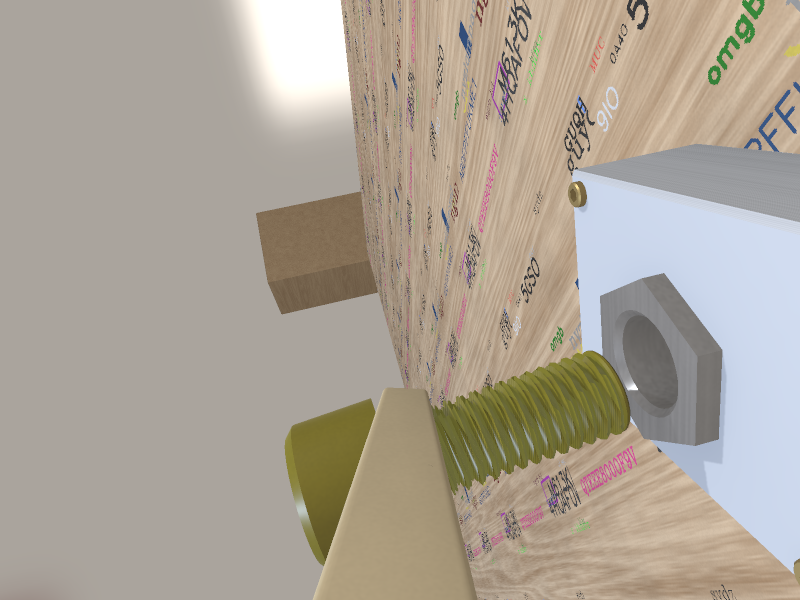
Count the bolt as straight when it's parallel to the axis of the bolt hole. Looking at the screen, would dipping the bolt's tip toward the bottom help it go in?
Yes
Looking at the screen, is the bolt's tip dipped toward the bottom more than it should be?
No
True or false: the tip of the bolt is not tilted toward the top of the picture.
False
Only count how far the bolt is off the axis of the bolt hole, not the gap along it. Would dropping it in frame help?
No
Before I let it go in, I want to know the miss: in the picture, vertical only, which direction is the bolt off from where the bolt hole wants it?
Down
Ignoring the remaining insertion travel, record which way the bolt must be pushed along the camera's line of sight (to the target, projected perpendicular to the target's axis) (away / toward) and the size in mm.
Toward, 2.6 mm
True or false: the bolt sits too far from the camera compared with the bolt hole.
True
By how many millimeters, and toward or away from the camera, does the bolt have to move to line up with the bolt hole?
2.6 mm toward the camera.
